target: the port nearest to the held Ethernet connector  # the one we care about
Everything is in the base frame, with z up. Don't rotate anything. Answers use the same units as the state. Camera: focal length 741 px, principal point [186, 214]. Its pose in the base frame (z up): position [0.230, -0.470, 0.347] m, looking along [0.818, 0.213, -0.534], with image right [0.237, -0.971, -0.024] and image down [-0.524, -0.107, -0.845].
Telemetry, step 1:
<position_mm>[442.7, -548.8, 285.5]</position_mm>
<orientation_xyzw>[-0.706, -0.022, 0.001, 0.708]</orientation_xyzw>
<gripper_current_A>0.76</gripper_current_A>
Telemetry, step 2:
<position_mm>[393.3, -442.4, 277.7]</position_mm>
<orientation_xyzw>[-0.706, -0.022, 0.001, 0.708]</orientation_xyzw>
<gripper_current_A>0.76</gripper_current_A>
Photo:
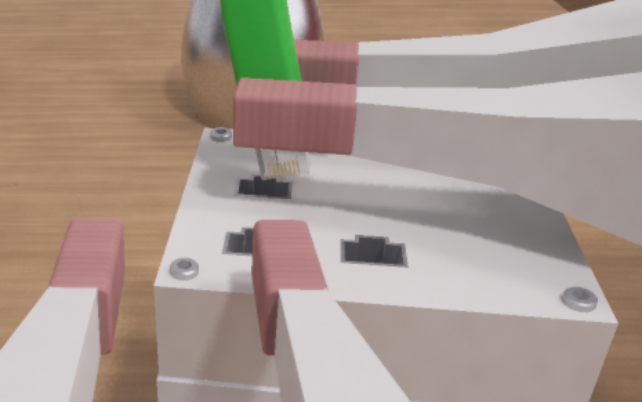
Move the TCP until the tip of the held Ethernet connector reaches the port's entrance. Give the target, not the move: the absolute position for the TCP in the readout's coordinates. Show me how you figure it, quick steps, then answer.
Now at [393.3, -442.4, 277.7]
Move by [-1.6, 5.4, -4.1]
x: 393.3 - 1.6 = 391.7
y: -442.4 + 5.4 = -437.0
z: 277.7 - 4.1 = 273.6
Answer: [391.7, -437.0, 273.6]

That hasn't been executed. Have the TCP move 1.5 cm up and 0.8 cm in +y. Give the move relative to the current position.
[0.0, 8.0, 15.0]
